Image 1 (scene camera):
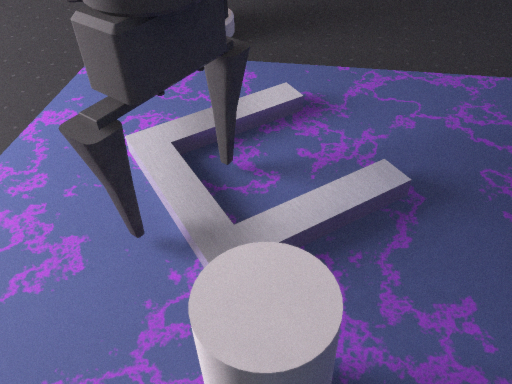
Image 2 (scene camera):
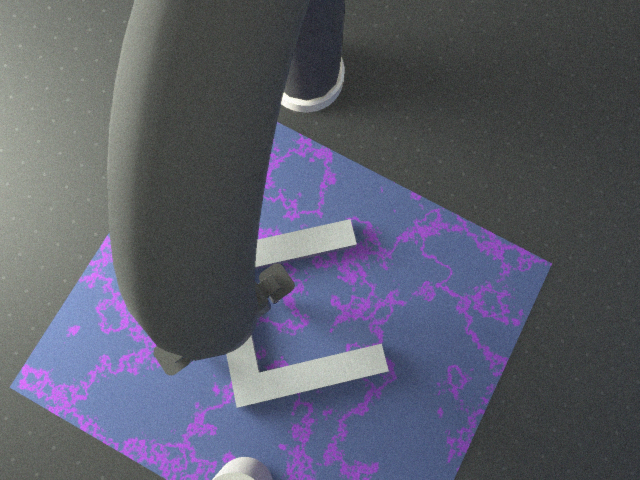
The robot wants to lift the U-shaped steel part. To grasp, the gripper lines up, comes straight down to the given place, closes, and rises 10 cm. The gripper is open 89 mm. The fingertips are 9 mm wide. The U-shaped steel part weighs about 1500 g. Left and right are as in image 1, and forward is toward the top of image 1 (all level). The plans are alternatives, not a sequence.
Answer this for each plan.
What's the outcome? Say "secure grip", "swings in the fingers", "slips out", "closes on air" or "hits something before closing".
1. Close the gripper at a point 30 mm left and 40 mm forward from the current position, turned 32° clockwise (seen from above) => swings in the fingers
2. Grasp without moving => slips out
